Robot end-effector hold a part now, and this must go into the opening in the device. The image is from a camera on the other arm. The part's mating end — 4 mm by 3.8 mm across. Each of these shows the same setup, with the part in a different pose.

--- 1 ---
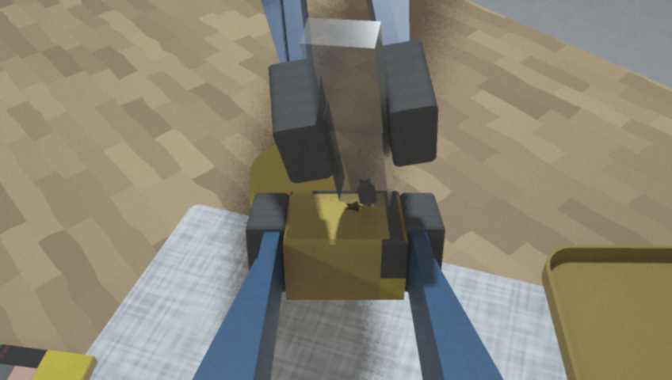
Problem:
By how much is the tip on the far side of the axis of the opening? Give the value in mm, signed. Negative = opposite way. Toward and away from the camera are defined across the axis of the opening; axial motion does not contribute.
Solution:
0.2
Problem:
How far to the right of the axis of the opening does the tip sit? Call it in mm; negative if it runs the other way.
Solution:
3.2
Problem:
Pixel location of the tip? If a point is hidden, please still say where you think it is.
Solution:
(368, 202)
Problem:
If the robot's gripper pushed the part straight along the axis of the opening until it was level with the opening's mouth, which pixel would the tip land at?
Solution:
(368, 206)

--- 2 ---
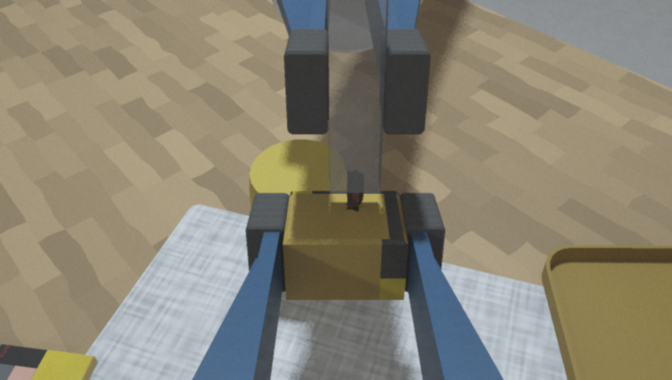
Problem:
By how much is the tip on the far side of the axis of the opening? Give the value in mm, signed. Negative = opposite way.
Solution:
0.0
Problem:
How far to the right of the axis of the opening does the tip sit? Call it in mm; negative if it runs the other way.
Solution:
0.0
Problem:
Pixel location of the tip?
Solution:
(354, 204)
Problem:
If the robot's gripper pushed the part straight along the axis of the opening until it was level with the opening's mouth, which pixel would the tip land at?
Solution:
(354, 206)

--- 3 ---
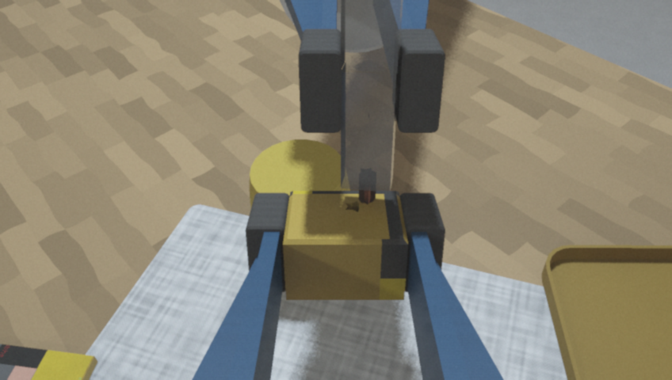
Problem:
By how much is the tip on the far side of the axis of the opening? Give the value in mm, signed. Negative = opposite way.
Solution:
2.0
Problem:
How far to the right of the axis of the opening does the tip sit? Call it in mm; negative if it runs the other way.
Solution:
2.8
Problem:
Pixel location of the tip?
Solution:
(366, 201)
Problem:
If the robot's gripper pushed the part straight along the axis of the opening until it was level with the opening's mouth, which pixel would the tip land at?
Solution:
(366, 202)

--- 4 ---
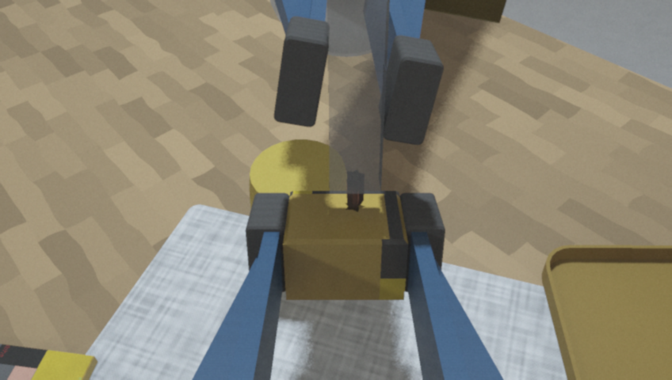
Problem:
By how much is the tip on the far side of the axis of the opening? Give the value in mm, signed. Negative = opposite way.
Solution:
-2.1
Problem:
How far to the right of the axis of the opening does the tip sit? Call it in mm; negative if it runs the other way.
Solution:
0.0
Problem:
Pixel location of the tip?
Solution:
(354, 205)
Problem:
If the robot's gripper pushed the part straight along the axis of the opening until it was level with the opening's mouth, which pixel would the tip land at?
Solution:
(354, 211)

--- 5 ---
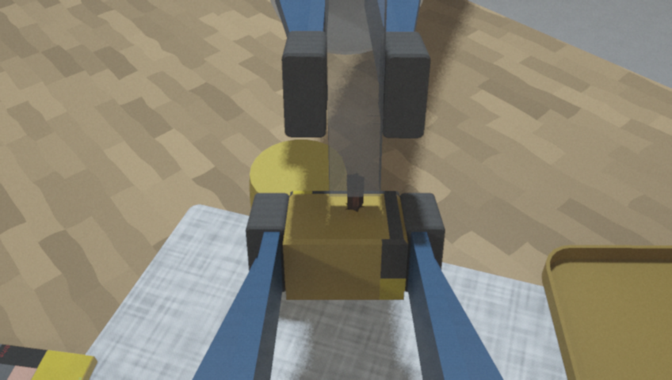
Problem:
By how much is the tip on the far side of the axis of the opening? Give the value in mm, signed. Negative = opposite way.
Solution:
-1.5
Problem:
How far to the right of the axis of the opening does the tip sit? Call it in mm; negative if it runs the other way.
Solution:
0.1
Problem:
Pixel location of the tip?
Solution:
(354, 207)
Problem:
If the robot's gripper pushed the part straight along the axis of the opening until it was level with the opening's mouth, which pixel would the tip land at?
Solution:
(354, 209)
